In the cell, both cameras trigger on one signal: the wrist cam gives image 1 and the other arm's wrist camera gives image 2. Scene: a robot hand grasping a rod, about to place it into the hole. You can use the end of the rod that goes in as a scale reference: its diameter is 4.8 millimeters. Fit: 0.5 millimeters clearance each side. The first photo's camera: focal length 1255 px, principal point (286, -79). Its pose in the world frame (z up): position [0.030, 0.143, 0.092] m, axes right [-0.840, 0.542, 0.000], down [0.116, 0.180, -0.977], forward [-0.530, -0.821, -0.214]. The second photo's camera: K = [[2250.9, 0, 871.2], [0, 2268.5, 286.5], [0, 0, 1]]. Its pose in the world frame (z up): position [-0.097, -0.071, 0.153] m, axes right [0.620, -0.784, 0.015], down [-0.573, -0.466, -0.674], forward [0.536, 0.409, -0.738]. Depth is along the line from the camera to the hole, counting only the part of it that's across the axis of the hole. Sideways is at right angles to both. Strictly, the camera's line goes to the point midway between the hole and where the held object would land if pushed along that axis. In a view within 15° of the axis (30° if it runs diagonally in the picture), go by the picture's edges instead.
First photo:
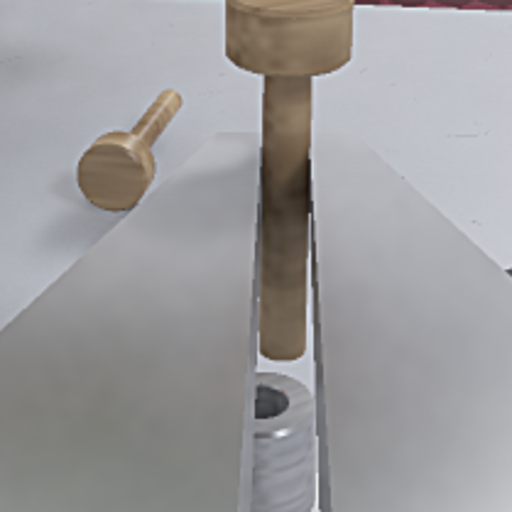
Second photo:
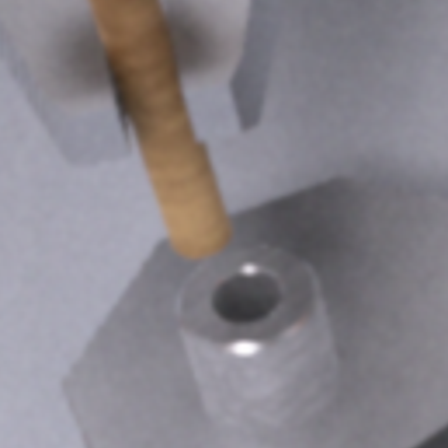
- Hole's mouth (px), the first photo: (260, 401)
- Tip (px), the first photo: (281, 348)
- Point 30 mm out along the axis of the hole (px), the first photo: (259, 127)
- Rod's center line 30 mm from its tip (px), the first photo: (288, 66)
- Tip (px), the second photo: (201, 236)
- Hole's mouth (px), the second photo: (247, 295)
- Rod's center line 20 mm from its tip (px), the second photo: (139, 46)
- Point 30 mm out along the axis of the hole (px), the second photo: (168, 13)
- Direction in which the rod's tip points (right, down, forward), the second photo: [0.00, 0.67, 0.74]
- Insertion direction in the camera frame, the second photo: [-0.02, 0.67, 0.74]
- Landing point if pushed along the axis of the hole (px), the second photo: (218, 292)
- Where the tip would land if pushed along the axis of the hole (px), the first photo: (282, 407)
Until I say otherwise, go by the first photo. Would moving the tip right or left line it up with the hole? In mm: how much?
Left, 2 mm
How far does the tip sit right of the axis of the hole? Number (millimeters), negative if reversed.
+2
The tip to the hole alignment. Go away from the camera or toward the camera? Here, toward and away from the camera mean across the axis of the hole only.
Away
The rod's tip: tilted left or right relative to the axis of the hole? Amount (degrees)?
Left, 1°
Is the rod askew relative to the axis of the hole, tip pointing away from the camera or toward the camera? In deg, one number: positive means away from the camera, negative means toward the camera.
0
